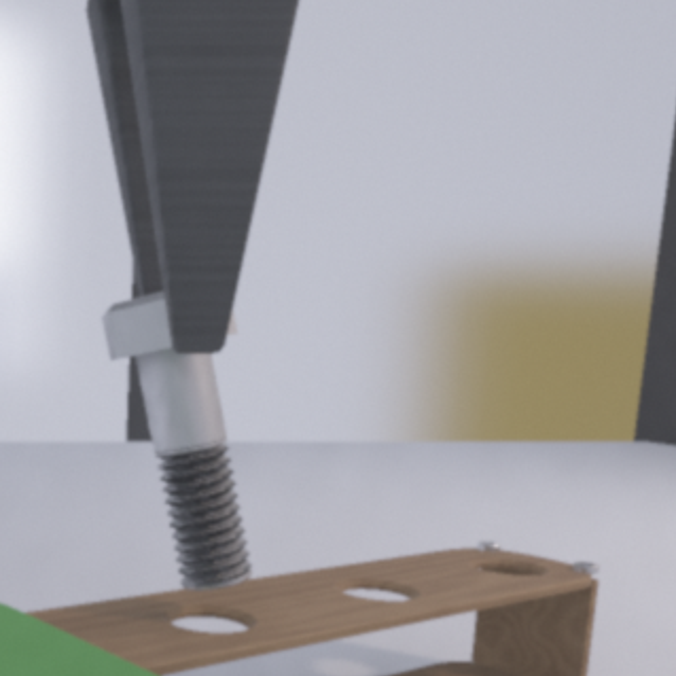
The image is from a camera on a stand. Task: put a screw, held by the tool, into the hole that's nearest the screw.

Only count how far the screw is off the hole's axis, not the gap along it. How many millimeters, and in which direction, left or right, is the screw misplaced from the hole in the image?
1.1 mm, right

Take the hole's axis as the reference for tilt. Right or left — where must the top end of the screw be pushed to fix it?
It must be pushed to the right.

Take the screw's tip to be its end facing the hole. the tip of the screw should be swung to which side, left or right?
left
